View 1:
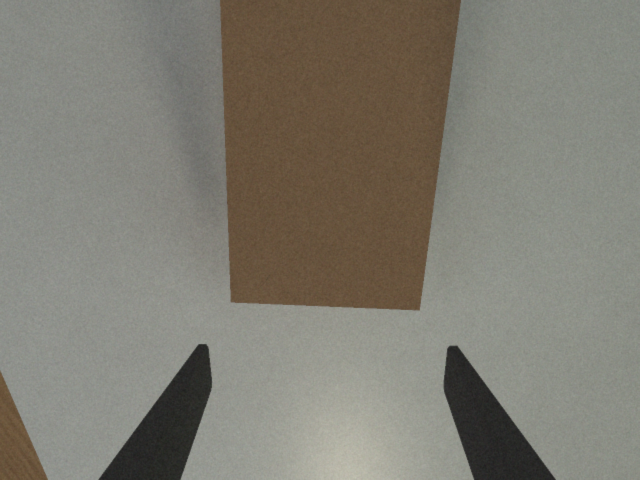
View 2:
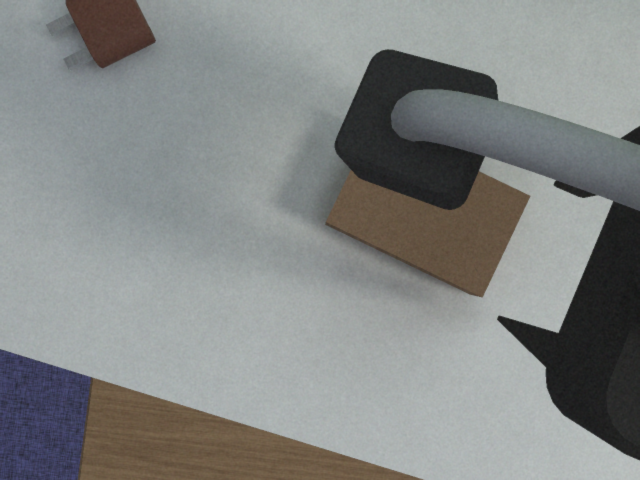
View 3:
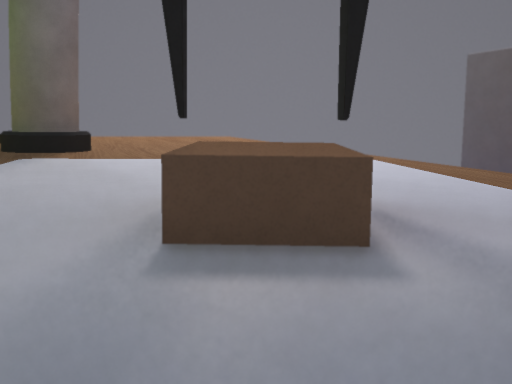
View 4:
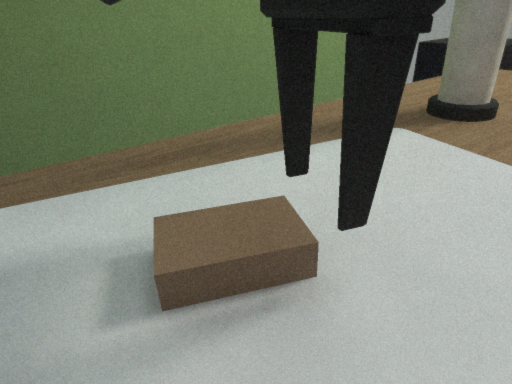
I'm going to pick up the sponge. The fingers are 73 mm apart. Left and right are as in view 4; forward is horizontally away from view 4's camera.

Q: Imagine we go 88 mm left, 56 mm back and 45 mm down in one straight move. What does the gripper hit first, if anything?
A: The sponge
